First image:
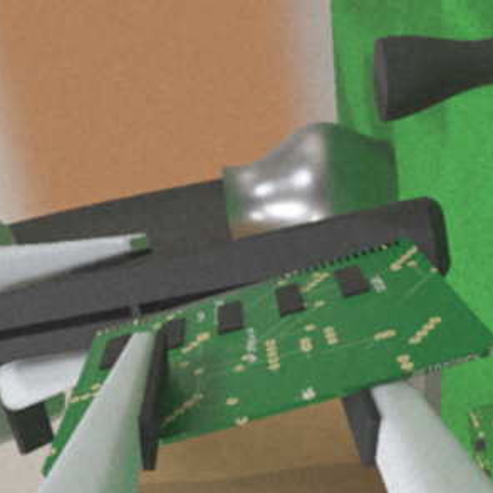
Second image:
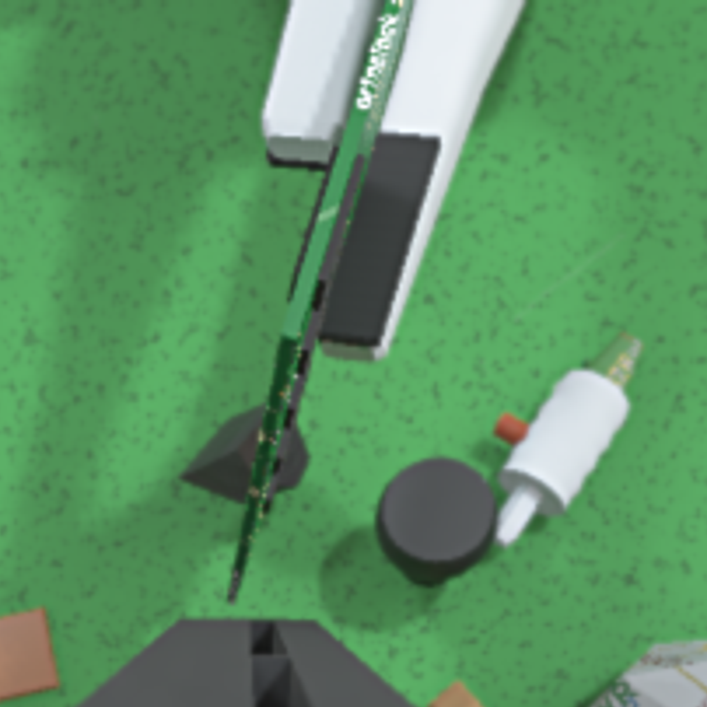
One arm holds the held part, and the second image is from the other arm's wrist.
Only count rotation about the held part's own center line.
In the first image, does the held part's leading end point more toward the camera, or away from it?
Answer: Away
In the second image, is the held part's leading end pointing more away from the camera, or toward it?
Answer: Toward
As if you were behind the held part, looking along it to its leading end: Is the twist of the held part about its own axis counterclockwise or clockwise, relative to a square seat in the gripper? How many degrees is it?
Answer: 17° counterclockwise
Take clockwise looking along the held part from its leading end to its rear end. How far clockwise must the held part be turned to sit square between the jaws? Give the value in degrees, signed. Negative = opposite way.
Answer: -17
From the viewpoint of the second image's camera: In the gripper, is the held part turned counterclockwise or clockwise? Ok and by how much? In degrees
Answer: 17° clockwise
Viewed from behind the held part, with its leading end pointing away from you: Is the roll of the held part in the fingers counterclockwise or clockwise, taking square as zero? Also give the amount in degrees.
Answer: 17° counterclockwise
